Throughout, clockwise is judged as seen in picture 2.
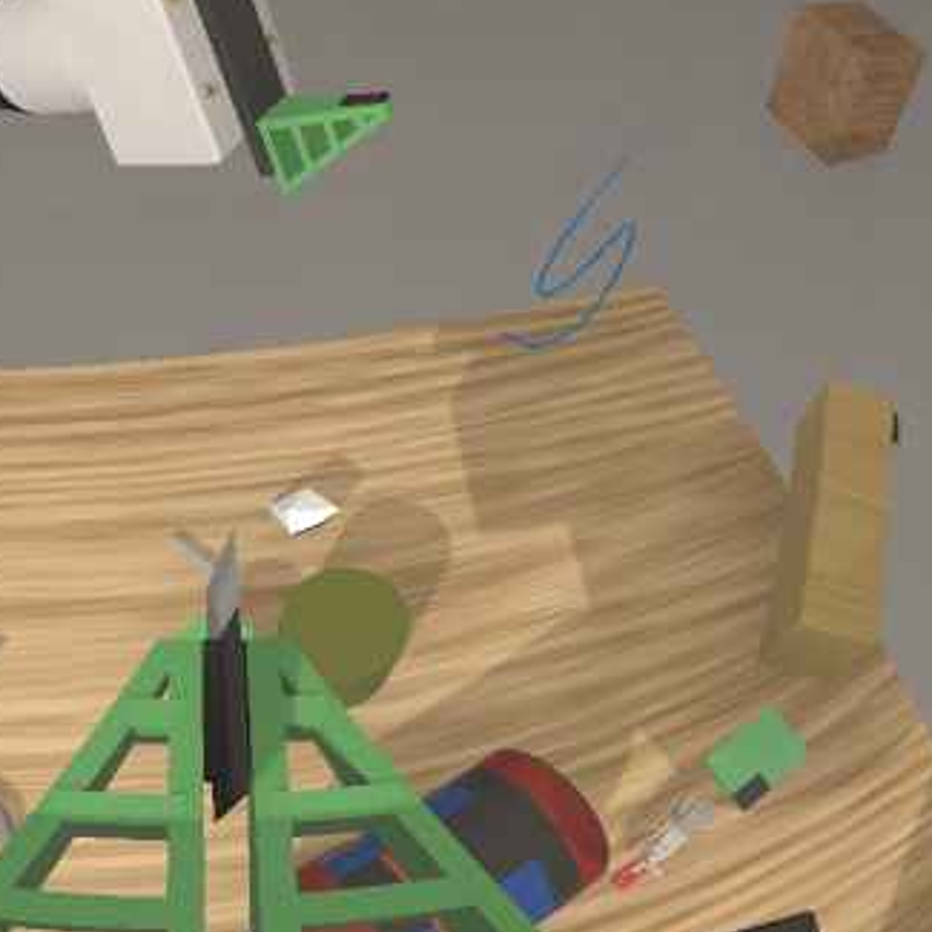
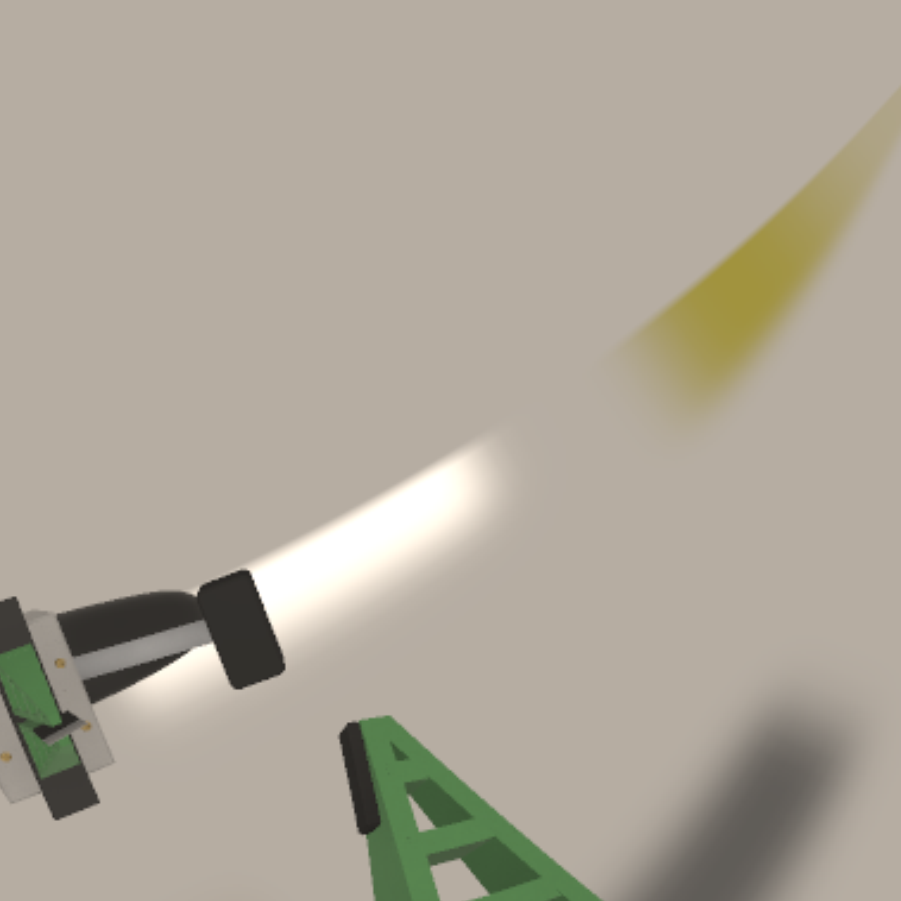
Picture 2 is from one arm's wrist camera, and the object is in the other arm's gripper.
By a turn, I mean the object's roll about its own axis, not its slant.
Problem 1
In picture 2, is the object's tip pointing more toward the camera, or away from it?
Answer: toward

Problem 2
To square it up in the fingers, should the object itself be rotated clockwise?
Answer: yes
